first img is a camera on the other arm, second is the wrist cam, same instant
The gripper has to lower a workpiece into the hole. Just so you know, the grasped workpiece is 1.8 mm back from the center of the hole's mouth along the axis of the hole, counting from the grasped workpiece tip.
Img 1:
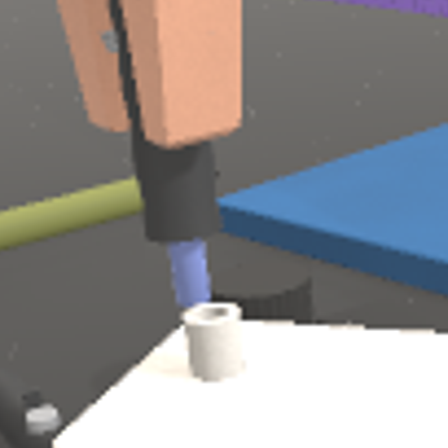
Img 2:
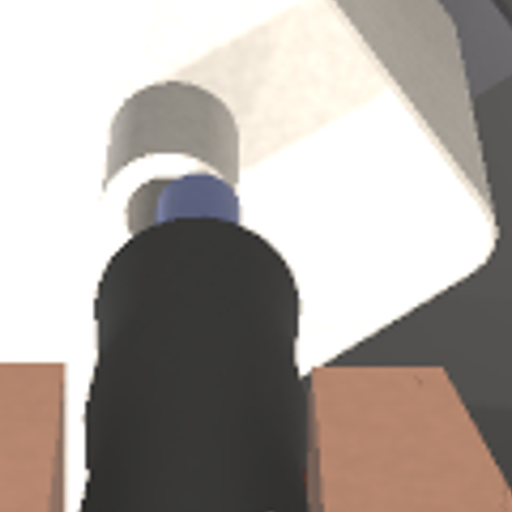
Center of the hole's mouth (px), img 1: [210, 313]
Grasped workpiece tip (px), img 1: [193, 300]
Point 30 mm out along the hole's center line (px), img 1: [182, 89]
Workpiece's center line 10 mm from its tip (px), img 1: [183, 230]
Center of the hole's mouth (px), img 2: [168, 215]
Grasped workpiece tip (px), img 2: [198, 208]
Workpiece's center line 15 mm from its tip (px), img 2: [196, 364]
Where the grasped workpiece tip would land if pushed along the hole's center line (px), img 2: [199, 192]
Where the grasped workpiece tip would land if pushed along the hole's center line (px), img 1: [195, 312]
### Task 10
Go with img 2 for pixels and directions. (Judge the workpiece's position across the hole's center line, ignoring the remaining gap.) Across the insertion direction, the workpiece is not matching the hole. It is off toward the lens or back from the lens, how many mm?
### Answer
Toward the lens, 2 mm.
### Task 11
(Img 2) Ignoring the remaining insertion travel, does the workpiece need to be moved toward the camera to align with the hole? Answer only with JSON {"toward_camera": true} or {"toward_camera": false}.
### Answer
{"toward_camera": false}
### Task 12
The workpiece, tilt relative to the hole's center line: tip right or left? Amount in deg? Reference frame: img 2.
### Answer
0.9 deg left
